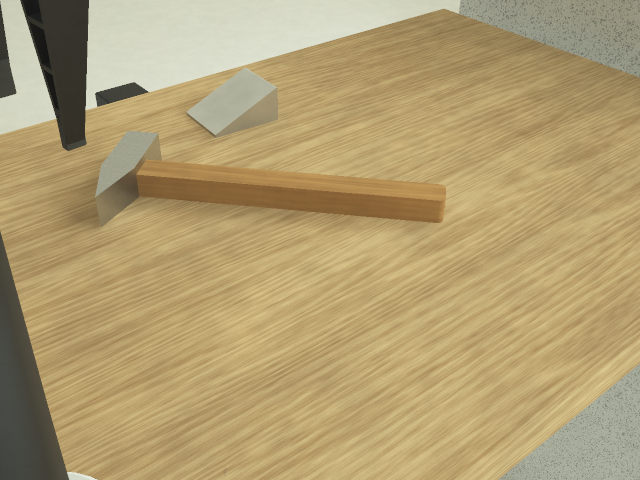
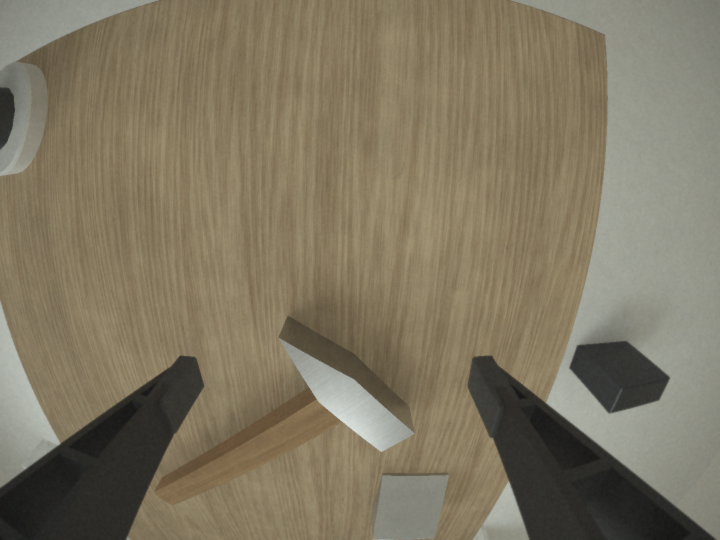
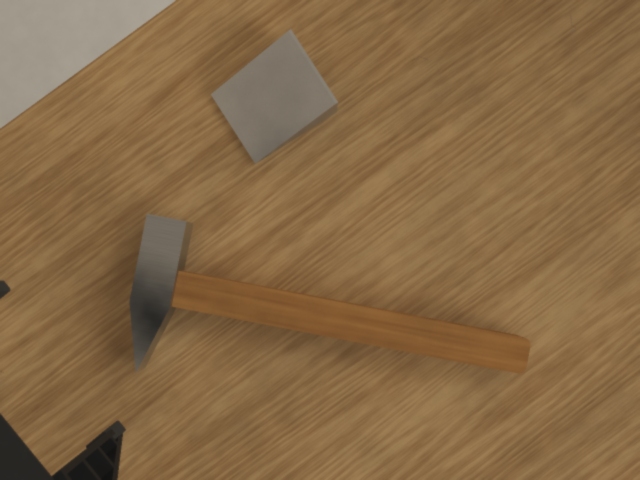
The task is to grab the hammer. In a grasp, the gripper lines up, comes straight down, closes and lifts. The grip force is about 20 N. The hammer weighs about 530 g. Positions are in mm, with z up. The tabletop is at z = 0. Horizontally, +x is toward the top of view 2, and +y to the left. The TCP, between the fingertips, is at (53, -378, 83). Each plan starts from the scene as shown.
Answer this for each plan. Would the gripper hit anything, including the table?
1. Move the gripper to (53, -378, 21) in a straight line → No
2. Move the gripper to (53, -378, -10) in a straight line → Yes
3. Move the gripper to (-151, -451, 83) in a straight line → No
